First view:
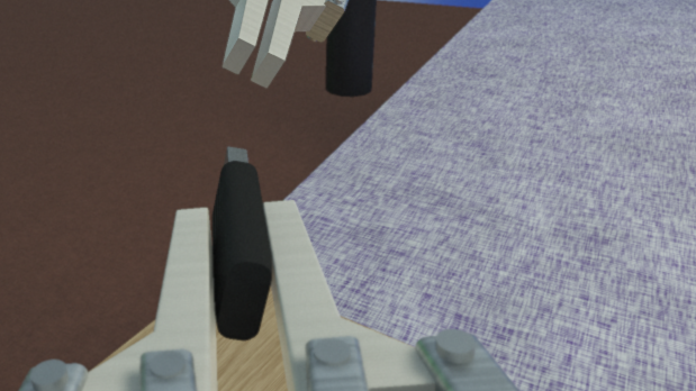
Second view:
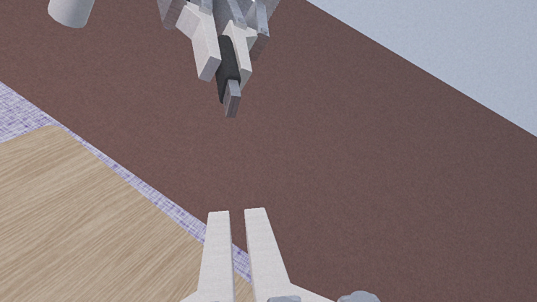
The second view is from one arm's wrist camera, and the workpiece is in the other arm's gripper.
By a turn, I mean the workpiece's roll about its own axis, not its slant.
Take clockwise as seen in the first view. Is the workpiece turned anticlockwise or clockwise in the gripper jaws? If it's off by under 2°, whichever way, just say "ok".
clockwise
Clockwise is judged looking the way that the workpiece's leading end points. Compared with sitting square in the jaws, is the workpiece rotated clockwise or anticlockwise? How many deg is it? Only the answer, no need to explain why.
15° clockwise
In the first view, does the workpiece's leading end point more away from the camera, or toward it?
away
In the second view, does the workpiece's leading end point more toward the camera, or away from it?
toward
